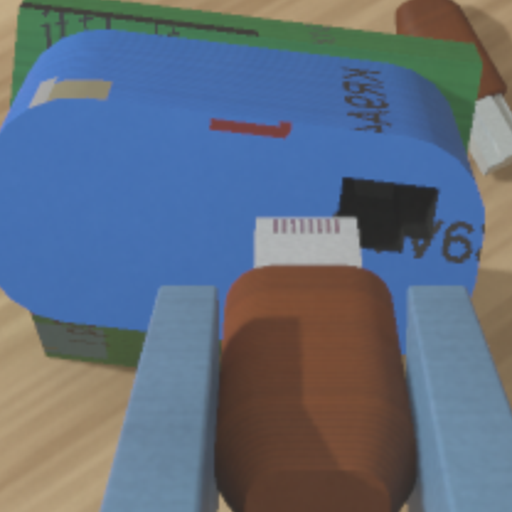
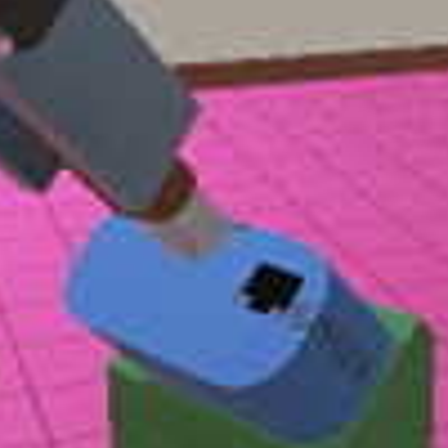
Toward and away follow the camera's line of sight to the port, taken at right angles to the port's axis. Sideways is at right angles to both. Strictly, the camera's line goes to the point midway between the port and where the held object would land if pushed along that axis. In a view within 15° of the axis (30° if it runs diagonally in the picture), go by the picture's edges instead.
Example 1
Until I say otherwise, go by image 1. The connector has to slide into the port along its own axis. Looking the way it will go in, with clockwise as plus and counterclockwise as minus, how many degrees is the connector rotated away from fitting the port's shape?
-7°

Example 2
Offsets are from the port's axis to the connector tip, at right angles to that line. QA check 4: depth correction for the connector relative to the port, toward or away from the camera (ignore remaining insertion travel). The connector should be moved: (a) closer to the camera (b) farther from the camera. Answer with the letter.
b

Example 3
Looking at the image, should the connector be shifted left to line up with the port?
No

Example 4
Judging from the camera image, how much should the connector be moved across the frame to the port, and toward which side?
10 mm toward the right
